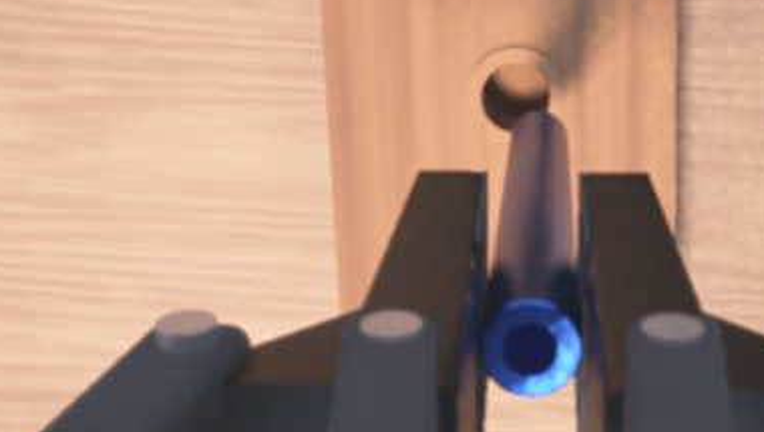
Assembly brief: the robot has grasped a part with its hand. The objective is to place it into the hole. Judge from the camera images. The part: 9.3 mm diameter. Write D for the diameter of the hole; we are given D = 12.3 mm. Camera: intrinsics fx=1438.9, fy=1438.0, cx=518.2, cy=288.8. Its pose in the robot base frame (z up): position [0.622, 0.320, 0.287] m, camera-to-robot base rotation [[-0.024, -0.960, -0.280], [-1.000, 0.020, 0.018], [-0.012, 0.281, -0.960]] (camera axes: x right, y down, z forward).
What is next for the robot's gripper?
Shift the part 4.2 mm to the left and 2.5 mm toward the top of the picture. Then guide it straight in.

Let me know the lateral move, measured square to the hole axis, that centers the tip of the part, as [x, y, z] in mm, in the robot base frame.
[2.6, 4.1, 0.0]

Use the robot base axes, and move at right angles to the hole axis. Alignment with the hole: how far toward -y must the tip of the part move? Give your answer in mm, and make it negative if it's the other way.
-4.1

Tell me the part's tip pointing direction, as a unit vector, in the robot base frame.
[0.00, -0.01, -1.00]

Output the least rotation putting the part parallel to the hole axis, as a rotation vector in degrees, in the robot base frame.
[1, 0, 0]

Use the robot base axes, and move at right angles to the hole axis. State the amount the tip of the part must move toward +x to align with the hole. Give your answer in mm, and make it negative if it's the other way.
2.6
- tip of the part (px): (539, 139)
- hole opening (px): (515, 98)
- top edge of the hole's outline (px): (515, 63)
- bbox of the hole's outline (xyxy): [481, 63, 549, 132]
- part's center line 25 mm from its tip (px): (537, 171)
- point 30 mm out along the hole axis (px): (512, 127)
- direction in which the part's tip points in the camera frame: [0.02, -0.28, 0.96]

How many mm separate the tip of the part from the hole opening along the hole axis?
Can't tell exactly from nearly end-on: probably 10 to 37 mm. A side view would help.
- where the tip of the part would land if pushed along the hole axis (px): (538, 112)
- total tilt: 1°
